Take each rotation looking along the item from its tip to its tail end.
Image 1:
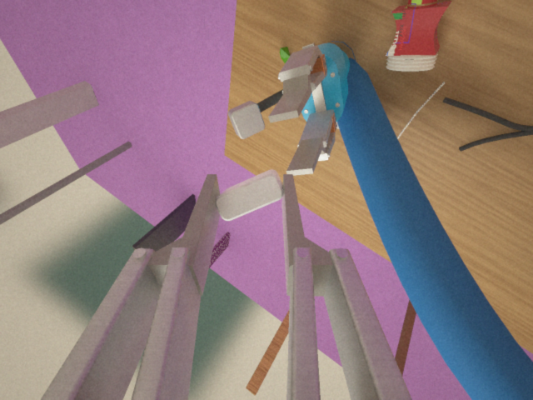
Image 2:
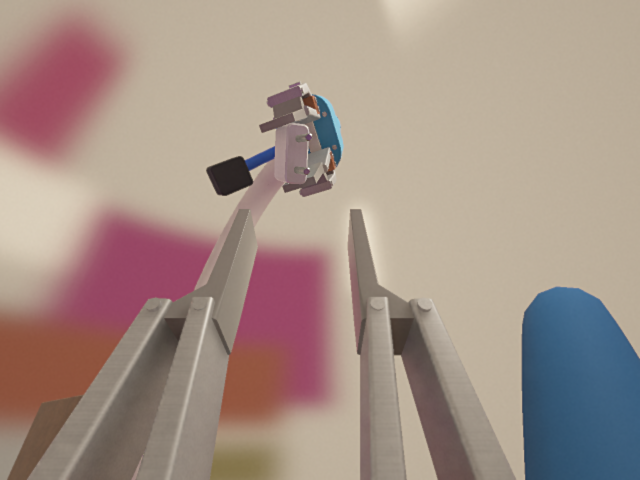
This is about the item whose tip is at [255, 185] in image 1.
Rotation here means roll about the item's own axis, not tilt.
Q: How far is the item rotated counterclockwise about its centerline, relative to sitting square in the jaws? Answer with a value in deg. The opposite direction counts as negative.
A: -24

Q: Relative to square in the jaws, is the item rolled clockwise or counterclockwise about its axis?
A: Clockwise
